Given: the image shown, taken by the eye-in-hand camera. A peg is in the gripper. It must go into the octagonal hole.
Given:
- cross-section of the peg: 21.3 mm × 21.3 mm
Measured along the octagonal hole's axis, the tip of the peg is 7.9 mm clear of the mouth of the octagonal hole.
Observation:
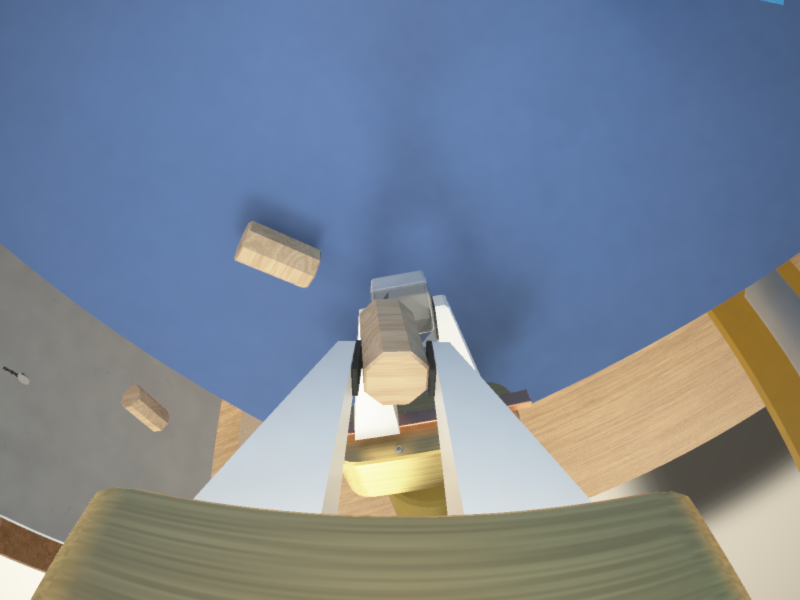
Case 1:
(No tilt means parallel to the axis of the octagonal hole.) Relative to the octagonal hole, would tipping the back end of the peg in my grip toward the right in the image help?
No
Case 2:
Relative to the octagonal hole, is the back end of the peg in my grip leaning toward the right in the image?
Yes
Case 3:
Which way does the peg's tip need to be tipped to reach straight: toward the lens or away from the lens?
Away from the lens, by 2°.
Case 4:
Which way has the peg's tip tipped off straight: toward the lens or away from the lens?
Toward the lens, by 2°.
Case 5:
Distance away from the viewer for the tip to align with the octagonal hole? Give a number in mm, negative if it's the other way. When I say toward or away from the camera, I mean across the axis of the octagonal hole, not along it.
6.2
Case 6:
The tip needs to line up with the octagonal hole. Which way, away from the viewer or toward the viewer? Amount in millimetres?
away, 6.2 mm
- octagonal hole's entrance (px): (404, 324)
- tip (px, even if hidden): (385, 321)
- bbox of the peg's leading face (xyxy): [361, 299, 409, 342]
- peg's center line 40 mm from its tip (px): (396, 378)
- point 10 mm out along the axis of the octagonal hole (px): (406, 335)
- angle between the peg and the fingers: 7°
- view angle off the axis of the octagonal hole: 27°
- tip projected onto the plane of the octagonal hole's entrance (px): (385, 313)
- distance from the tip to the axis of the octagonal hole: 10.0 mm
